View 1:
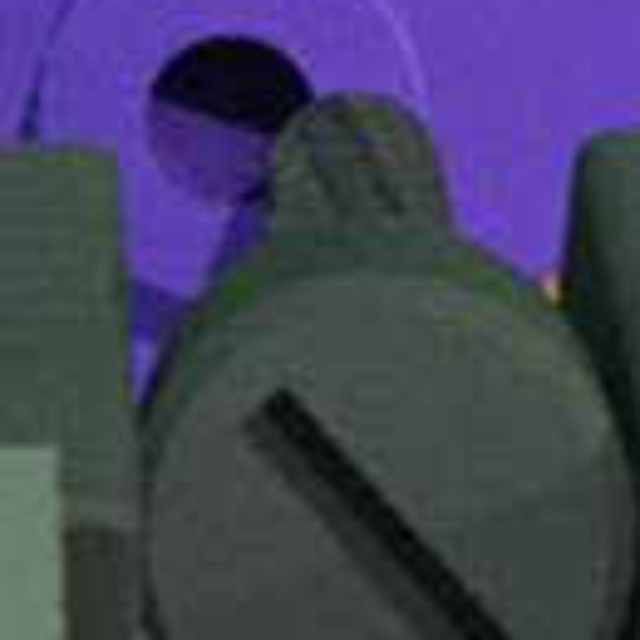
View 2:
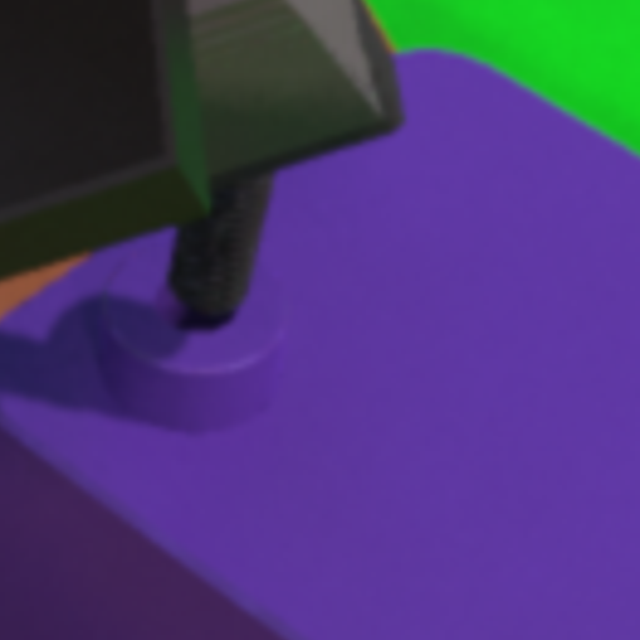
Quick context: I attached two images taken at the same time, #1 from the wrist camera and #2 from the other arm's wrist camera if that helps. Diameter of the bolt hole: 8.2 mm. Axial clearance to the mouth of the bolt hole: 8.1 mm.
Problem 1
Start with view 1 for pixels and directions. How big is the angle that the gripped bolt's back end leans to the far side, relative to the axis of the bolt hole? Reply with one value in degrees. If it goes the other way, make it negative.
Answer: -5
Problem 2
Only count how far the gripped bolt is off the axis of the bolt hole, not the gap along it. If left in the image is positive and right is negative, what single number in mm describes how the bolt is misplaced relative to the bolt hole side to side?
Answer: -6 mm
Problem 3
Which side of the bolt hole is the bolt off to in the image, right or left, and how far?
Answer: Right, 6 mm
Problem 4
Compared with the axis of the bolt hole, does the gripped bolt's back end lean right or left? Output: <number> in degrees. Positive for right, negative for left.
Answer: 0
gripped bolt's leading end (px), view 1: [355, 175]
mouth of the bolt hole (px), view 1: [231, 119]
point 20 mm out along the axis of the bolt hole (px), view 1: [222, 271]
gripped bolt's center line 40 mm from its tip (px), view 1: [374, 478]
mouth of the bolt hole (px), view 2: [196, 302]
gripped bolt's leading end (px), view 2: [207, 286]
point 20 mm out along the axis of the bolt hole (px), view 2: [209, 152]
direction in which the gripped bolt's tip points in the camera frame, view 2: [-0.14, 0.77, 0.62]
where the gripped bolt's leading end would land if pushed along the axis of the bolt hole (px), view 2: [201, 344]
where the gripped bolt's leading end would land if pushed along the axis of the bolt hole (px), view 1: [351, 120]
